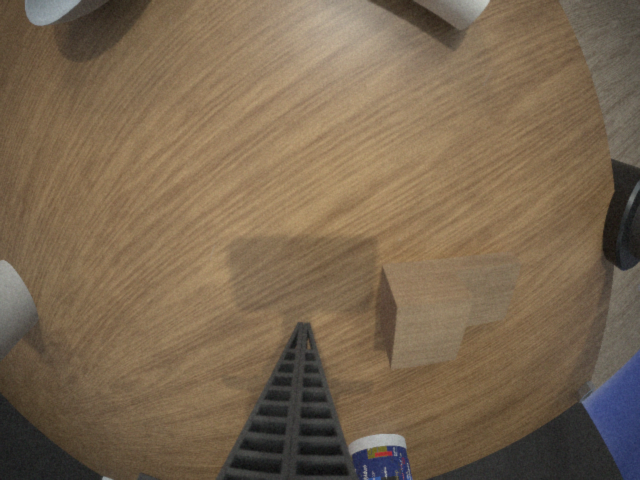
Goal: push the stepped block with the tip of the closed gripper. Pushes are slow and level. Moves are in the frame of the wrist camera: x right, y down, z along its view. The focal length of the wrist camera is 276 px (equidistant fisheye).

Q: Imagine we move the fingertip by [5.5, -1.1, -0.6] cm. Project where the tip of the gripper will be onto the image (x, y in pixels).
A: [413, 305]

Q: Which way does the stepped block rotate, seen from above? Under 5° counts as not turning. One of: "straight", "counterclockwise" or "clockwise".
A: clockwise

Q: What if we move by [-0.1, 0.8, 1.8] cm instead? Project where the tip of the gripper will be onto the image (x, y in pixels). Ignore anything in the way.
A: [304, 329]

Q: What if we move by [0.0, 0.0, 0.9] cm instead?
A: [304, 320]

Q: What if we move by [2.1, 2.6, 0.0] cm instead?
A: [344, 370]

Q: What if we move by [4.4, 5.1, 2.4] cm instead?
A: [374, 386]

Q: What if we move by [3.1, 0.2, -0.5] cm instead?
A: [365, 331]
